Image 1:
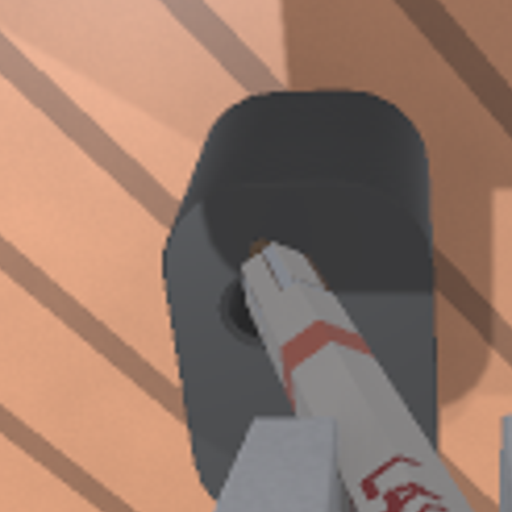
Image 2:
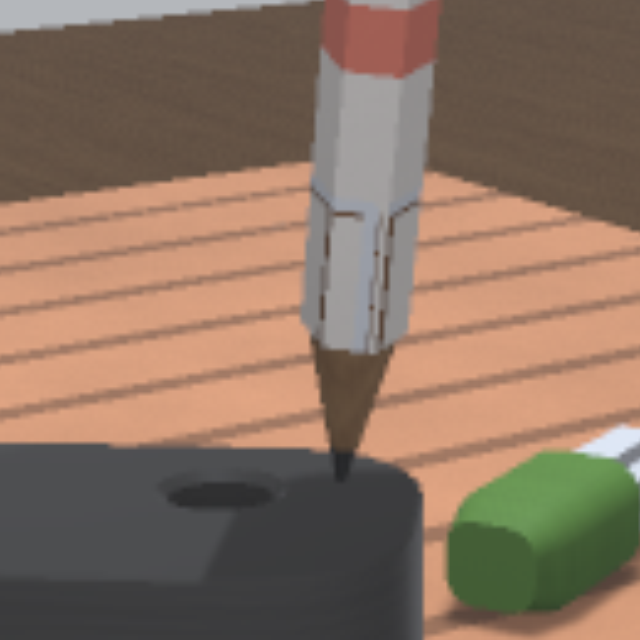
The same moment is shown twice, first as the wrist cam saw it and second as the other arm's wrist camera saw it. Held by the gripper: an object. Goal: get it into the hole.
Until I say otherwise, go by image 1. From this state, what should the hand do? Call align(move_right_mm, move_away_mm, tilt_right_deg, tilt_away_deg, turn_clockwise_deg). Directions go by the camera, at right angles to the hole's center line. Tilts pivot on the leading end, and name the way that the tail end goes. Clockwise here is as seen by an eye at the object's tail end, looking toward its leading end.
align(2.7, 10.0, -13, 11, 0)
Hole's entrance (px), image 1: (263, 310)
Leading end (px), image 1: (256, 240)
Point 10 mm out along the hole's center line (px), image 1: (255, 348)
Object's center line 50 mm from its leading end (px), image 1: (344, 403)
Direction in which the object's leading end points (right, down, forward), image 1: [-0.28, -0.43, 0.86]
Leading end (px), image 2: (340, 479)
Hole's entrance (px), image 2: (220, 488)
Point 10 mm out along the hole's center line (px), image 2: (218, 376)
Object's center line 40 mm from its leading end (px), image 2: (377, 56)
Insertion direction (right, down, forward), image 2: [0.00, 0.97, 0.24]
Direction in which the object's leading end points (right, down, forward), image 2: [-0.09, 0.86, 0.49]
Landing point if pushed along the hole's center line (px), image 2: (340, 492)
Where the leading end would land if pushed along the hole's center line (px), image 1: (257, 237)

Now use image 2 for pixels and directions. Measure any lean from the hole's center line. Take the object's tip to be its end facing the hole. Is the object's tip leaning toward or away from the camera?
It's leaning away from the camera.

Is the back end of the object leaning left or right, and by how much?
Right, 4°

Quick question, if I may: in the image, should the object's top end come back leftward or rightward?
It should come back 4° leftward.
